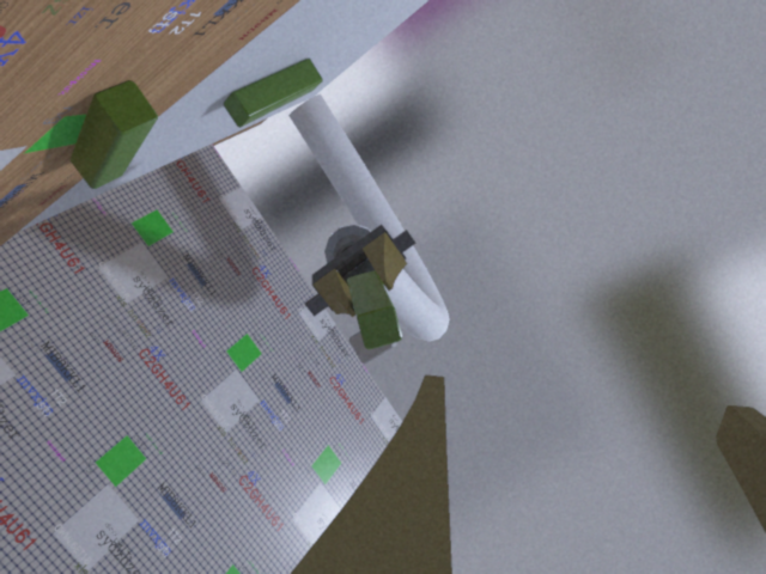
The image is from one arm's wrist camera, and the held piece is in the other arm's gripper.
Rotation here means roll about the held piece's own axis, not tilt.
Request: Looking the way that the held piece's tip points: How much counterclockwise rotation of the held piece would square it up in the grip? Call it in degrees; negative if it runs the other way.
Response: -21
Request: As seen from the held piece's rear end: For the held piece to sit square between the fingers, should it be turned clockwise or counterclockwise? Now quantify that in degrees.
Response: 21° clockwise
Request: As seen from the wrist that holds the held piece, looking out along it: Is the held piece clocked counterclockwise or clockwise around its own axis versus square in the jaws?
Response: Counterclockwise
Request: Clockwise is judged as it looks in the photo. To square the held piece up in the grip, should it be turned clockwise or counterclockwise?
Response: Counterclockwise
